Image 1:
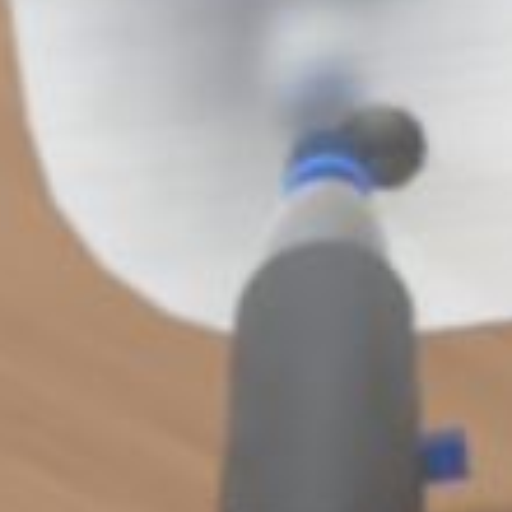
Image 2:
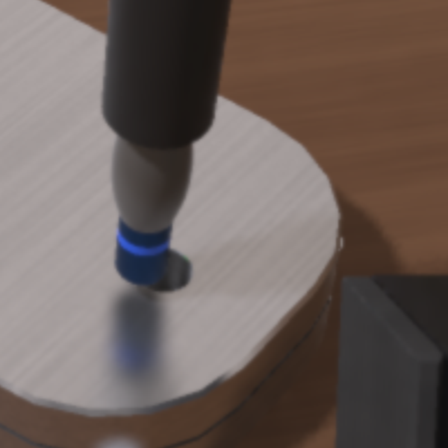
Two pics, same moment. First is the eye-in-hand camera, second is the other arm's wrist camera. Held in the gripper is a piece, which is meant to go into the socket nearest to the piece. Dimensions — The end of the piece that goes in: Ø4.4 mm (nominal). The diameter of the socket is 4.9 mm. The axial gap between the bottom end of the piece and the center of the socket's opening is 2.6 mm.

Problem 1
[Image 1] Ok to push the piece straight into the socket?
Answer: Not yet. Tilt the piece's tail end 3 deg towards the camera, pivoting on its leading end. Move the piece 2.9 mm right. Then push it straight in.
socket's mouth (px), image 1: (381, 148)
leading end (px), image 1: (327, 165)
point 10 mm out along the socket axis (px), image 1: (384, 218)
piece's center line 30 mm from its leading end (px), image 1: (322, 441)
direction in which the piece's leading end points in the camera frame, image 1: [-0.09, -0.24, 0.97]
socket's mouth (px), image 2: (163, 269)
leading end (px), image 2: (140, 266)
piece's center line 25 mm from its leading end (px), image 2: (164, 48)
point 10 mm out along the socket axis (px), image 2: (169, 188)
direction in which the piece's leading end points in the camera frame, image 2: [0.03, 0.75, 0.66]
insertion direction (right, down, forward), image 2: [0.06, 0.78, 0.63]
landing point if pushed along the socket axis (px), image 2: (139, 285)
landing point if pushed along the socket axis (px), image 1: (328, 148)
